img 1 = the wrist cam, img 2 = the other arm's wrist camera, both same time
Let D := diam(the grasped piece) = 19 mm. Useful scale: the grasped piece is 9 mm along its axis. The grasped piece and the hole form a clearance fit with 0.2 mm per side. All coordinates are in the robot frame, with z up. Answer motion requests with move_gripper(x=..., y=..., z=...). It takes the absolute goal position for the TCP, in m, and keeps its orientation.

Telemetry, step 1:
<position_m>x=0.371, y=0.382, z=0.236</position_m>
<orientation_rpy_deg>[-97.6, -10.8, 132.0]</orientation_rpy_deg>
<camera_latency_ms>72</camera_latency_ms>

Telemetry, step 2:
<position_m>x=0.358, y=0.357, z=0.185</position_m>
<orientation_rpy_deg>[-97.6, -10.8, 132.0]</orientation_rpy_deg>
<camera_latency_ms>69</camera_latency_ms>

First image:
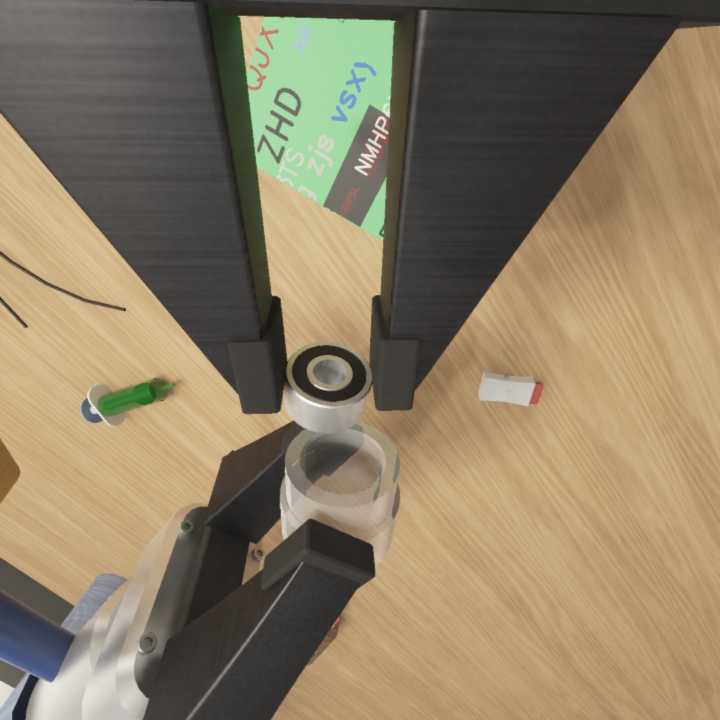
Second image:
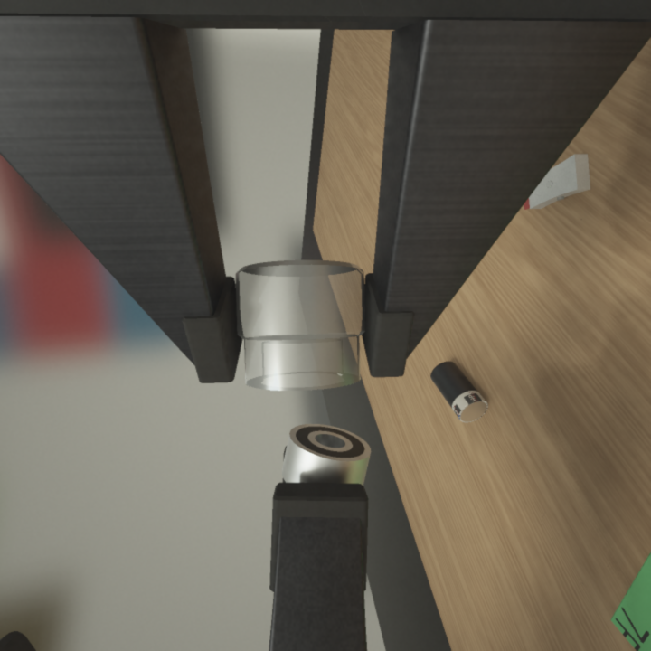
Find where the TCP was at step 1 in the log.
x=0.371, y=0.382, z=0.236
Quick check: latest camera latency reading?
69 ms
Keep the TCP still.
move_gripper(x=0.358, y=0.357, z=0.185)
